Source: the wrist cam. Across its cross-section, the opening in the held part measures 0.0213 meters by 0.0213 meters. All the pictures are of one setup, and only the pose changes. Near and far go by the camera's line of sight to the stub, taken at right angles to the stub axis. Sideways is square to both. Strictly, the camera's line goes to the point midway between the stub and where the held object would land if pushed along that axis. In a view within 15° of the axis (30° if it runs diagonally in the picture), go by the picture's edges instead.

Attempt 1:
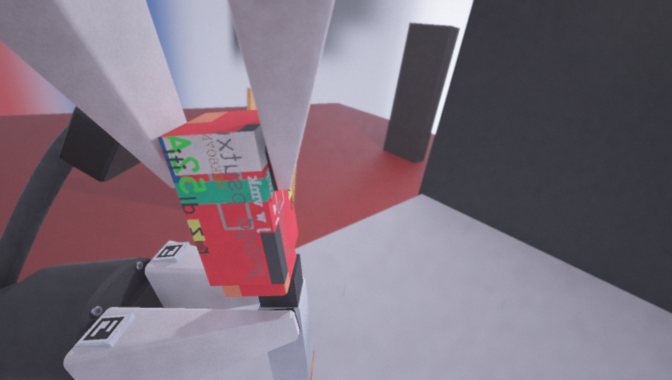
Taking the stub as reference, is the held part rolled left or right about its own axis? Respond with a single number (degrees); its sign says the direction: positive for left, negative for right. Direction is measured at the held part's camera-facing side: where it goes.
0
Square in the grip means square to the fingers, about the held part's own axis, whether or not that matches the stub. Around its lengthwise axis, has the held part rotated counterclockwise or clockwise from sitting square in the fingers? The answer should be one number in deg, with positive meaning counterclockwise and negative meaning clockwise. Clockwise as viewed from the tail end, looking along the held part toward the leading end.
0
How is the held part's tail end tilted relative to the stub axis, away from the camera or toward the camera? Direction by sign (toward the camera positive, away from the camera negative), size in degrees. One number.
-1
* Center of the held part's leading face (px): (263, 274)
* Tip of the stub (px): (278, 265)

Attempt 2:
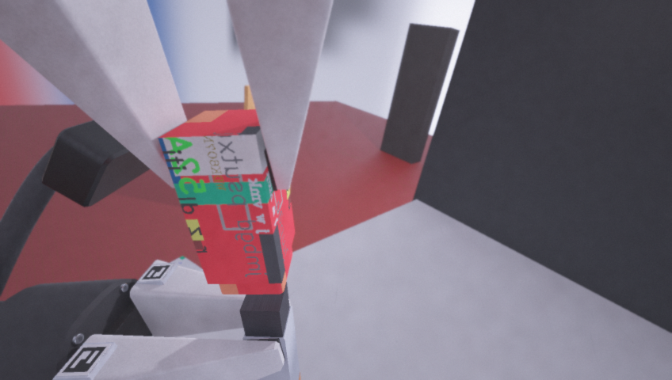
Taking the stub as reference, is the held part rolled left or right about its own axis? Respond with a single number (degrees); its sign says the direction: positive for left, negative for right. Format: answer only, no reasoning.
-1
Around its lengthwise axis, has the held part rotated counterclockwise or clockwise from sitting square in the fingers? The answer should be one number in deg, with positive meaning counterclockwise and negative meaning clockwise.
1
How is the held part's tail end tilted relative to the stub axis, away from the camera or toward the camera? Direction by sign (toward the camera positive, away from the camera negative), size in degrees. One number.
0
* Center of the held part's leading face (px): (259, 272)
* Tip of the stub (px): (264, 295)

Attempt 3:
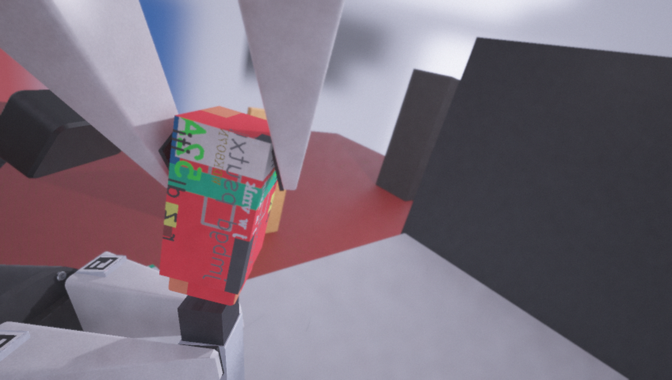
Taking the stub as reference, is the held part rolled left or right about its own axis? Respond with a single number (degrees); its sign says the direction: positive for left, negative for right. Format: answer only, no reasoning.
-2
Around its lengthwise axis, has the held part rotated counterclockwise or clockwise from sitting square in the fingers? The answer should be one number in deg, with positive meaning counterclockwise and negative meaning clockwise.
0
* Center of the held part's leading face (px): (214, 277)
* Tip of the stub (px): (209, 295)
